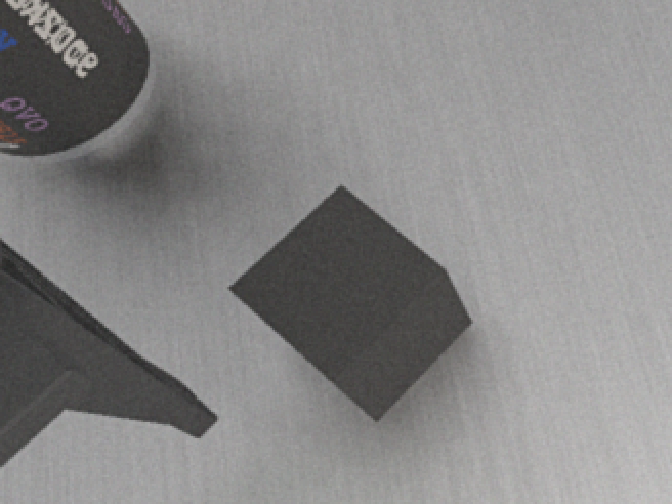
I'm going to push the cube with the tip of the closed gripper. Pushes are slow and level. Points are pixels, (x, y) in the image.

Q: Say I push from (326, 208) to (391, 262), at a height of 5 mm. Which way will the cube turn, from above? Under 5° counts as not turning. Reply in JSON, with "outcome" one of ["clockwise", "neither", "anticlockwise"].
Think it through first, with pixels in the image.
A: In the image, it goes mostly right.
The center of mass is at (359, 306). Projected to the push's height, it's at (374, 325).
The push's line passes above the center of mass.
Pushing right, above the center of mass, turns it clockwise.
Answer: {"outcome": "clockwise"}
